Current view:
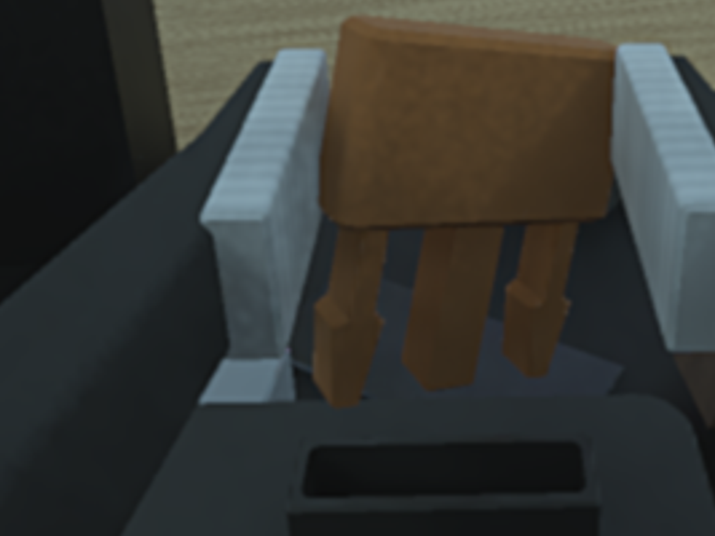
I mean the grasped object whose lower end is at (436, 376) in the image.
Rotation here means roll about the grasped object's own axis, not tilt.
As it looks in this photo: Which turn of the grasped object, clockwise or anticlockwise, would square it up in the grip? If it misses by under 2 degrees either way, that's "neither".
clockwise

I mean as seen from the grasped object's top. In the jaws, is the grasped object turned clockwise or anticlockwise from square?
anticlockwise

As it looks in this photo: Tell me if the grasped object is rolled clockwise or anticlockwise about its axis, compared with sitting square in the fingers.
anticlockwise
